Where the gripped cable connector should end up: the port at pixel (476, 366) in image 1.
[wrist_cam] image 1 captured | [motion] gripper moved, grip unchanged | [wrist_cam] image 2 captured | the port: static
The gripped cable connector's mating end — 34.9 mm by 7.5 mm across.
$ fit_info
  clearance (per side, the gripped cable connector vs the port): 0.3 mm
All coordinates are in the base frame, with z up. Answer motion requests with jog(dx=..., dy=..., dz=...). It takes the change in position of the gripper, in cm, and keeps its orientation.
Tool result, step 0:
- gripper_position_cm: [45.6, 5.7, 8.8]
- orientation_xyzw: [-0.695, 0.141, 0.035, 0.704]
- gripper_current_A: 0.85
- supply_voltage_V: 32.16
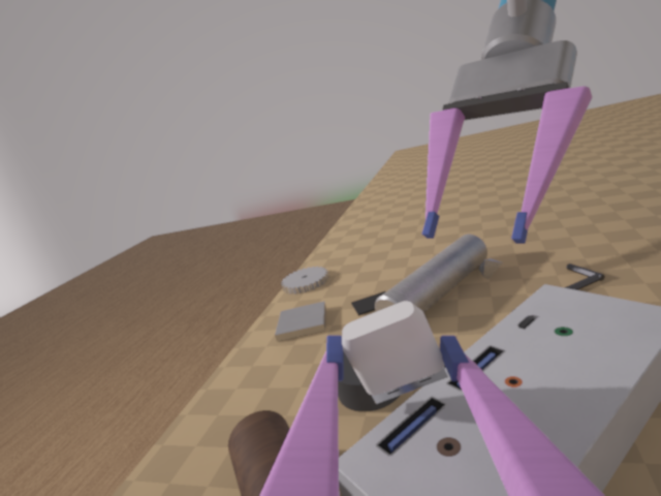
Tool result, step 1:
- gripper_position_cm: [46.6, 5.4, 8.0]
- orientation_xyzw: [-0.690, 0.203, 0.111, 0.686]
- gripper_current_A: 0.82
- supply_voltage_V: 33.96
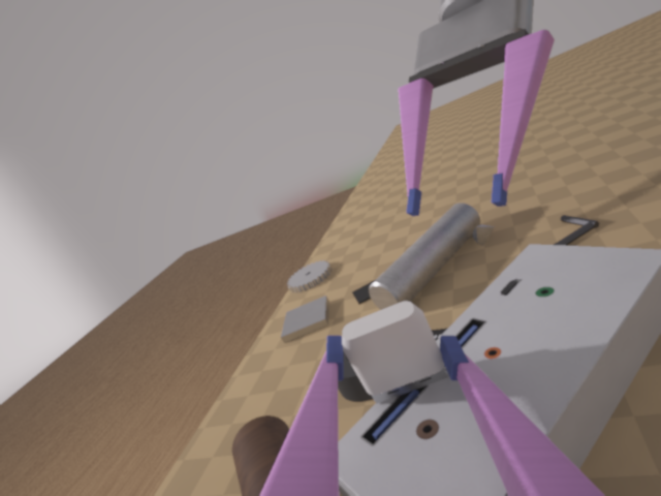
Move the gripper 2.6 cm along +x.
jog(dx=2.6, dy=0.0, dz=0.0)

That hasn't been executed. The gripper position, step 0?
[45.6, 5.7, 8.8]
